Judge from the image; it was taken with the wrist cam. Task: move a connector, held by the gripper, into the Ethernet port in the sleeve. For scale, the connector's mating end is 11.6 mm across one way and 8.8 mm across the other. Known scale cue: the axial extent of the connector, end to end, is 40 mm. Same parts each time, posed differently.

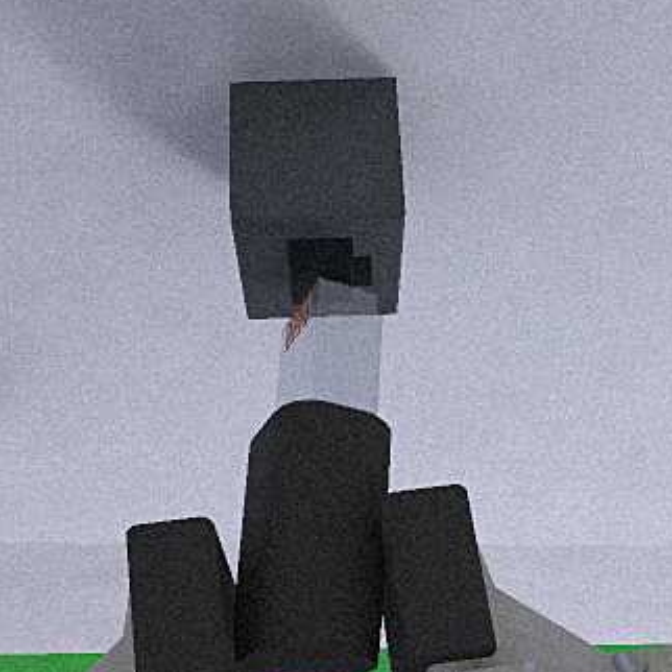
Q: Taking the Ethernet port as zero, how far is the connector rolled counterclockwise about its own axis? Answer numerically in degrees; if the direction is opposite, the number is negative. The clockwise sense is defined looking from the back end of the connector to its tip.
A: -23

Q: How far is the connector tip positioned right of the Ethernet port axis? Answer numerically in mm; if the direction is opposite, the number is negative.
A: 0.7

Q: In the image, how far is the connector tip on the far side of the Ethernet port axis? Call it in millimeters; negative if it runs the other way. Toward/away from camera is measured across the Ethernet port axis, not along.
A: 1.3

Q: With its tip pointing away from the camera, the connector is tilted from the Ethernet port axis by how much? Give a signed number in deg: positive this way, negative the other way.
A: 0

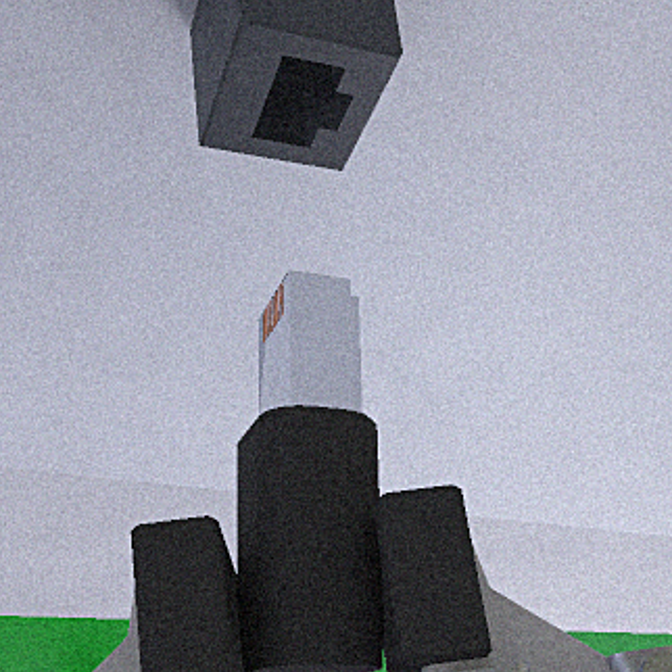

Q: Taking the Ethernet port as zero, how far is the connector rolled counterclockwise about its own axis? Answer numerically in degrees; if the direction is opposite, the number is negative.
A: 1

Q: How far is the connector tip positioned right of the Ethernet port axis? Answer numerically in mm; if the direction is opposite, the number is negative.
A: -1.9

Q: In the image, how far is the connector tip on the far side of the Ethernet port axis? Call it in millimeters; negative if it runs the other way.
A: 3.6

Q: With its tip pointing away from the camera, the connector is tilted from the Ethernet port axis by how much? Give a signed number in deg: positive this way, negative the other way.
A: -7

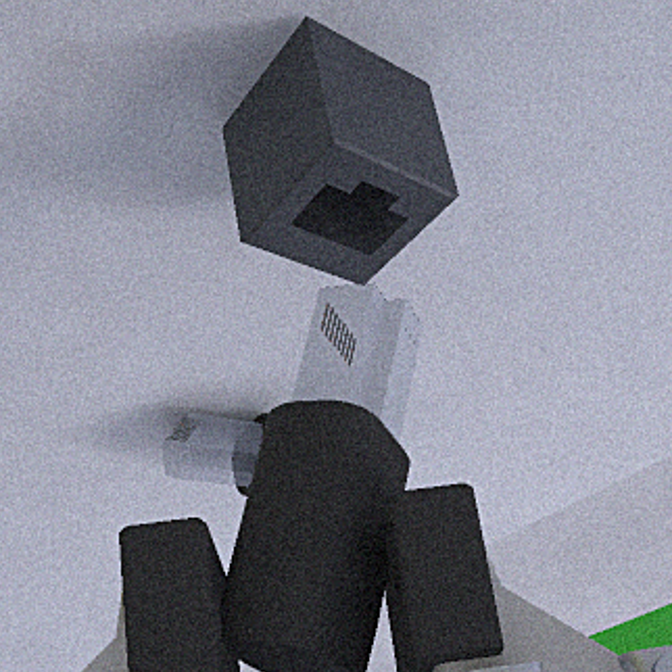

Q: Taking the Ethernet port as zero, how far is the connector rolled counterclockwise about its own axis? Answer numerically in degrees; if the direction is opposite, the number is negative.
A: -27

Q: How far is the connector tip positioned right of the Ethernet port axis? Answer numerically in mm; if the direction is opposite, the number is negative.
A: -0.1

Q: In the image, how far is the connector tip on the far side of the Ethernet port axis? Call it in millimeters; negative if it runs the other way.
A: 0.1

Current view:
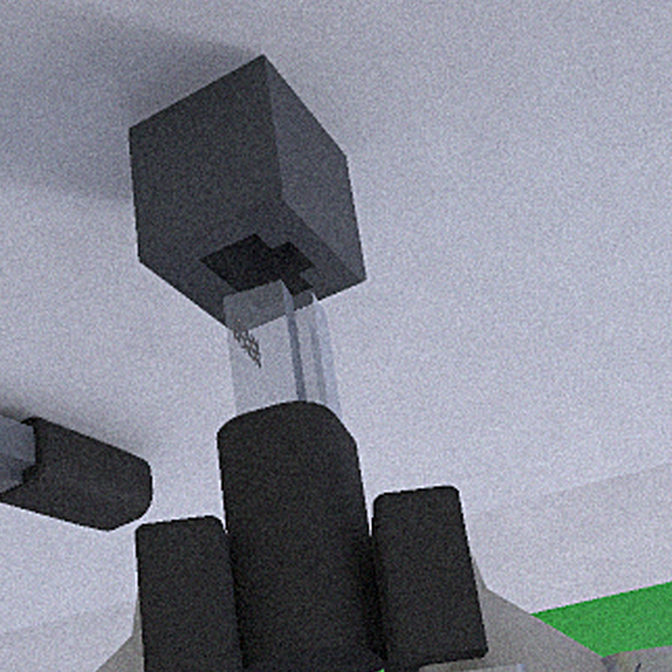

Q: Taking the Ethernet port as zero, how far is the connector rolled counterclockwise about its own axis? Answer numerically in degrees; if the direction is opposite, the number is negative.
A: -10

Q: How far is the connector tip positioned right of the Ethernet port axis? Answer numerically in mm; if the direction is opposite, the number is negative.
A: 1.0

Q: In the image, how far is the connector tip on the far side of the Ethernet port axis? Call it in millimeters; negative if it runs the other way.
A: 2.0

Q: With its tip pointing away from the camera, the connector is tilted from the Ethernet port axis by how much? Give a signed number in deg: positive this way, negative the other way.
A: 0

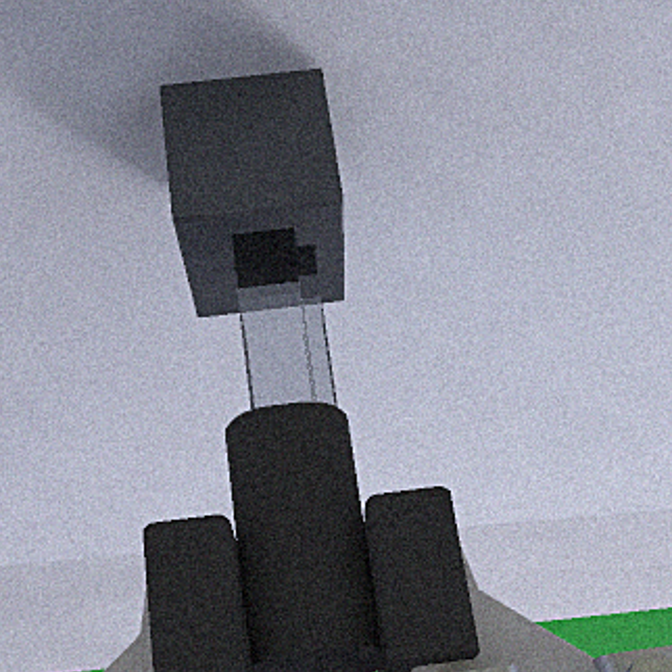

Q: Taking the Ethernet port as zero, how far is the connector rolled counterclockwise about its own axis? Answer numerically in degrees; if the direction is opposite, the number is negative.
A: 0

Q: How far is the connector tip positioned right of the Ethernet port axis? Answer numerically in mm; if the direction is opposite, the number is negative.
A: 0.0

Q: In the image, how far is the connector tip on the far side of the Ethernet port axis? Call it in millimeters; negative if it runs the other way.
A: 0.0

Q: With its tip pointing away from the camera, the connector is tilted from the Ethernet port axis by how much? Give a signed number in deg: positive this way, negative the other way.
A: 0

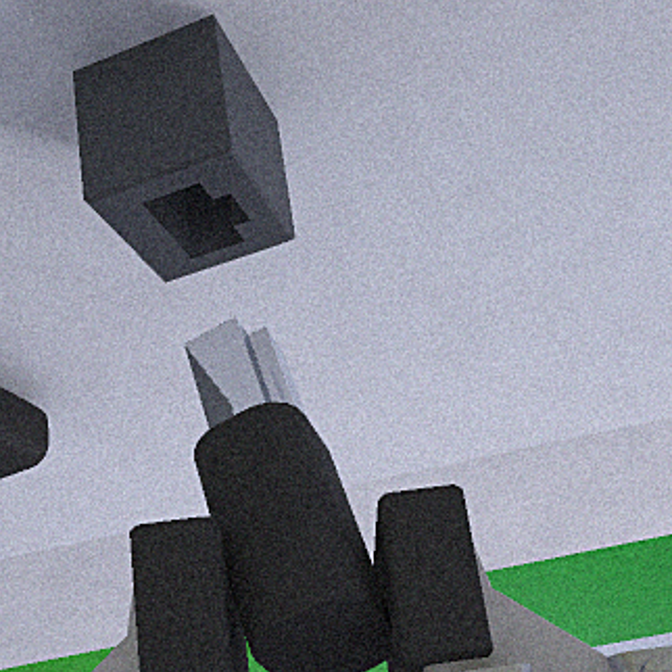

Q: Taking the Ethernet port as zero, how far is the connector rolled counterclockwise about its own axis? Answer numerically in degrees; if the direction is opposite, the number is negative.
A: -1

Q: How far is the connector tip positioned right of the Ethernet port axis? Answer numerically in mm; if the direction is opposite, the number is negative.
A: 2.3

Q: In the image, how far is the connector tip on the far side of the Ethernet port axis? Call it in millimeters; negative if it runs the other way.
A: 5.3

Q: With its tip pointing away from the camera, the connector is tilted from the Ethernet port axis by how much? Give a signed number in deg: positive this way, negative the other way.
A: 18

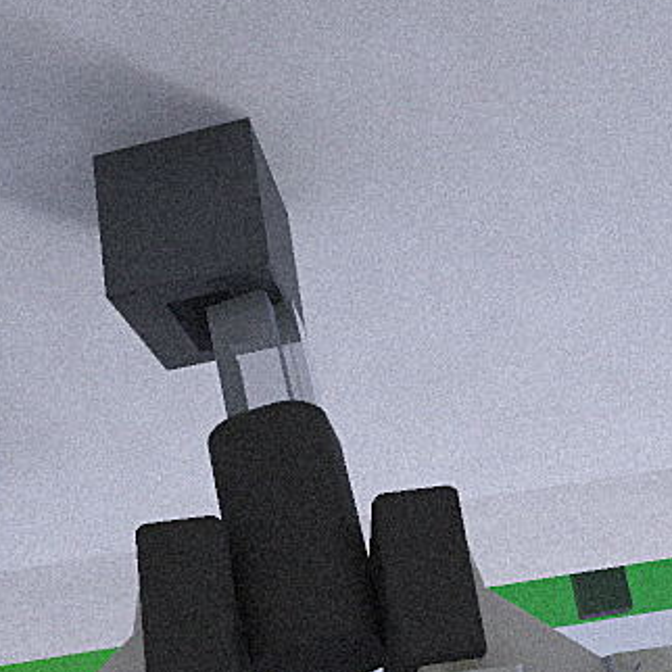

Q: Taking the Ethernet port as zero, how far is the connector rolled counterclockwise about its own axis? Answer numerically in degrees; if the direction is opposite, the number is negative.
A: 1

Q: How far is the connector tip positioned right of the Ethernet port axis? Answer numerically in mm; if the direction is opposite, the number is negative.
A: 4.0

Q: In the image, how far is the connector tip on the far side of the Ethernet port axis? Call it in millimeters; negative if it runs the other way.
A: -1.1

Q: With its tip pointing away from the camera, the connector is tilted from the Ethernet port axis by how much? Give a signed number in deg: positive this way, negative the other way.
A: 8

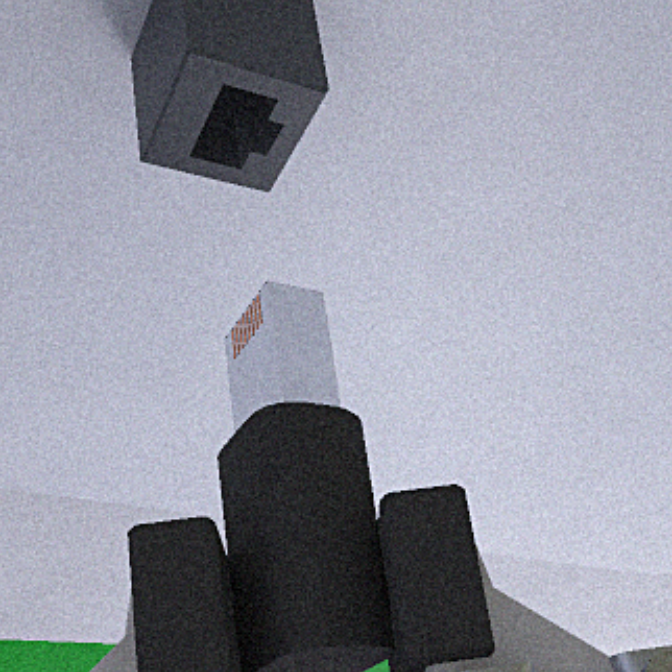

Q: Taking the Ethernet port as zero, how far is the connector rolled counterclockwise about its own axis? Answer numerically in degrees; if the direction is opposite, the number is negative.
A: -1

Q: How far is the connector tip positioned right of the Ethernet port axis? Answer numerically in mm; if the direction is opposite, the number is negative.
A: 1.5

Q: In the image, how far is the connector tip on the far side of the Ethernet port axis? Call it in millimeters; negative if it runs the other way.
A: -3.1

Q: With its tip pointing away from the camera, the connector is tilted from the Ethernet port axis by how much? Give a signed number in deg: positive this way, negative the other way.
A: -2
